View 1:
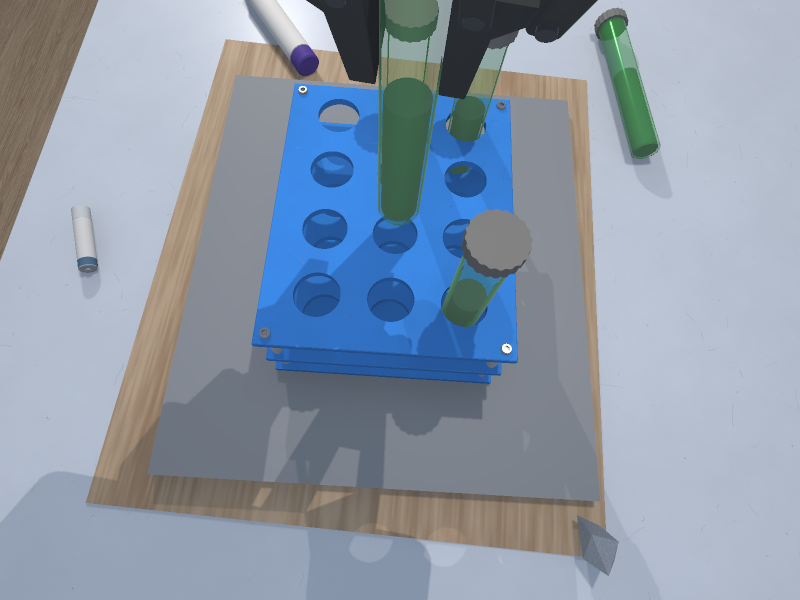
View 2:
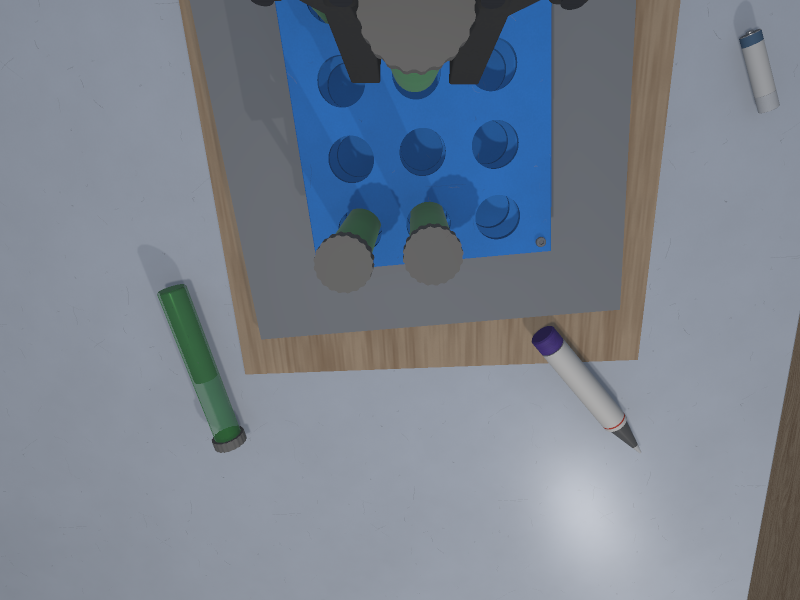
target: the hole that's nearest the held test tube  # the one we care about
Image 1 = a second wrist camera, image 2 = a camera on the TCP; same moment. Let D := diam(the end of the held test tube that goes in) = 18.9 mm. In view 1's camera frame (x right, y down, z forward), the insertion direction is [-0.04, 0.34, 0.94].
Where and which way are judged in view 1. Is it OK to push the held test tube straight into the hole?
Yes. It's lined up and straight, so guide it straight in.
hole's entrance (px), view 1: x=395, y=233
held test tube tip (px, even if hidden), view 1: x=398, y=207
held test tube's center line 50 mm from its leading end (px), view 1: x=404, y=134
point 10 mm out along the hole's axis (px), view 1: x=395, y=223
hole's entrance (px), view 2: x=416, y=73
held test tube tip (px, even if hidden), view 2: x=414, y=67
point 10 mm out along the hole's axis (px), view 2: x=416, y=71
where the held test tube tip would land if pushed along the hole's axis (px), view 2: x=414, y=73
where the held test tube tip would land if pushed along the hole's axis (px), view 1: x=396, y=233
